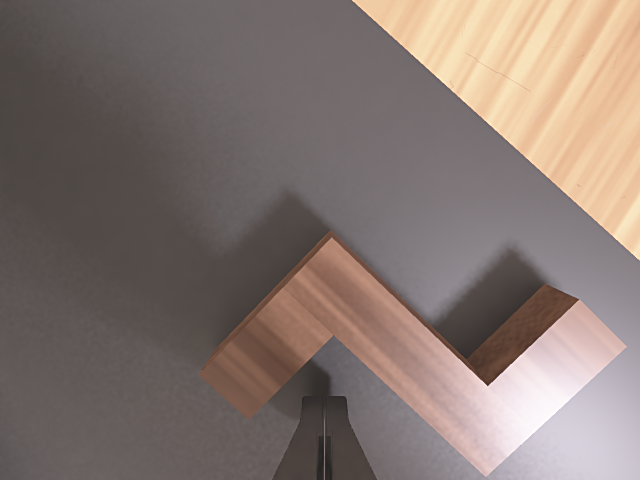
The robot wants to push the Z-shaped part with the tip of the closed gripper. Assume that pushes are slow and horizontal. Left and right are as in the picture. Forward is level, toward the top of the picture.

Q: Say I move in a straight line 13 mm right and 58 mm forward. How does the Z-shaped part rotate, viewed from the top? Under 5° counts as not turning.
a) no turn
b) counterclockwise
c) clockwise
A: c

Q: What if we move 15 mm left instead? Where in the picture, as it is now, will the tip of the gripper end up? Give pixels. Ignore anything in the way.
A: [277, 418]
